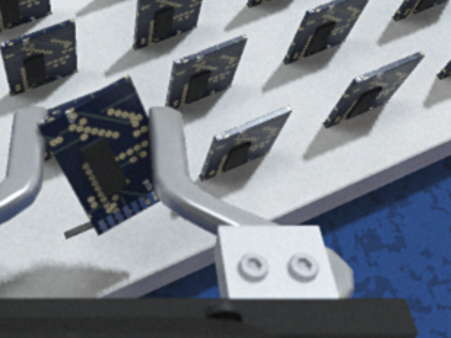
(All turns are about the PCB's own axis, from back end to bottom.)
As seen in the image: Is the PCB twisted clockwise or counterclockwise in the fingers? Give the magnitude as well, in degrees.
Counterclockwise, 20 degrees
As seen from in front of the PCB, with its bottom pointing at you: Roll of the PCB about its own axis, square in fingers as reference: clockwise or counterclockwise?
Clockwise
